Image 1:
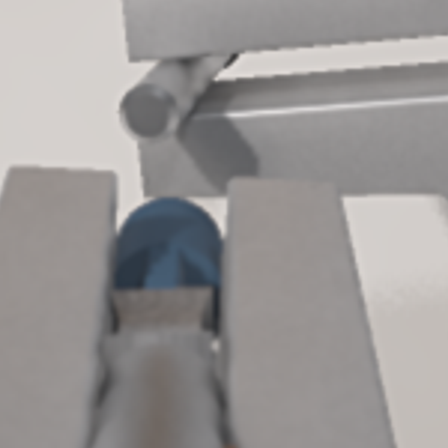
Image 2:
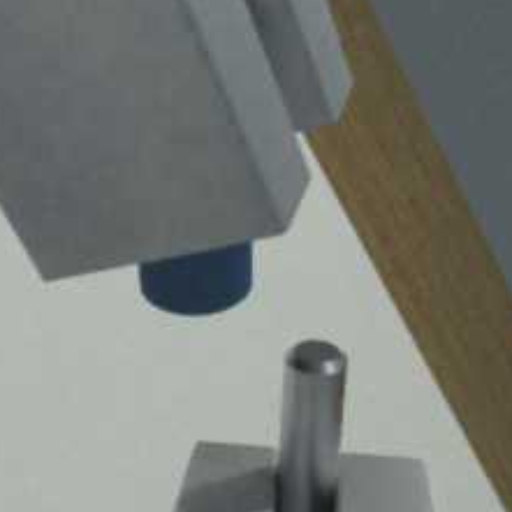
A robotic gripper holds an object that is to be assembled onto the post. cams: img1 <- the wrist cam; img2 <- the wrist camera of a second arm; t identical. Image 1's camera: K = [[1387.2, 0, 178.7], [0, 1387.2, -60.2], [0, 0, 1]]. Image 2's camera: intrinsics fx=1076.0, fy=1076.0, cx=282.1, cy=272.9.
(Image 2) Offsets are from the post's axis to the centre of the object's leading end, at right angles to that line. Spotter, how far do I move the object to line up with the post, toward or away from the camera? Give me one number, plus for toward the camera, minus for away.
-1.6 mm
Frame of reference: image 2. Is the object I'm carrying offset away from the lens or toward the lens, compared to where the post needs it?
It's offset toward the lens.
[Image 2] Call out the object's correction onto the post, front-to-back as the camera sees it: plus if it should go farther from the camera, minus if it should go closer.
+1.6 mm
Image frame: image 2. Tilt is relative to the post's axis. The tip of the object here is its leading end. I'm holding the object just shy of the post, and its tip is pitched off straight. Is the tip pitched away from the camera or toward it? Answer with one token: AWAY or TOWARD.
AWAY
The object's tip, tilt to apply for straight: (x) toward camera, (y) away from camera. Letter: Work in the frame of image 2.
x
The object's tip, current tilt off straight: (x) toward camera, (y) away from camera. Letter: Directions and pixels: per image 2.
y
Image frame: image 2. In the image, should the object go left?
No
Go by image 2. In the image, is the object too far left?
Yes
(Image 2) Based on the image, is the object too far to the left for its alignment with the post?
Yes
